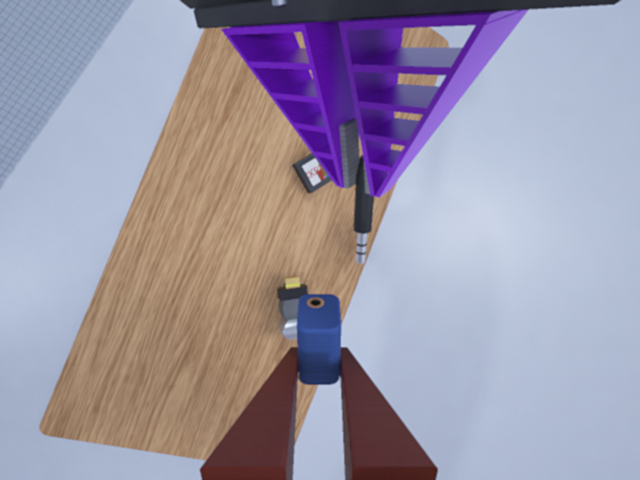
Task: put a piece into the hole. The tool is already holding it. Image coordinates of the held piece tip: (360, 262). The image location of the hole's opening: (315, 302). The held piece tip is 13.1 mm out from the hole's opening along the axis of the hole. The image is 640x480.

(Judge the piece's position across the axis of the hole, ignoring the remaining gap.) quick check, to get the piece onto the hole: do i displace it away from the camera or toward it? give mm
toward the camera, 9 mm
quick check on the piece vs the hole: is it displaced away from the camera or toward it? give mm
away from the camera, 9 mm
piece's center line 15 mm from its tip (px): (362, 227)
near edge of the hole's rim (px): (315, 306)
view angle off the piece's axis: 59°
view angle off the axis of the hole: 53°
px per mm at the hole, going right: 2.6
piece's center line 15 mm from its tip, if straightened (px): (362, 227)
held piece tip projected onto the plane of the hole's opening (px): (358, 290)
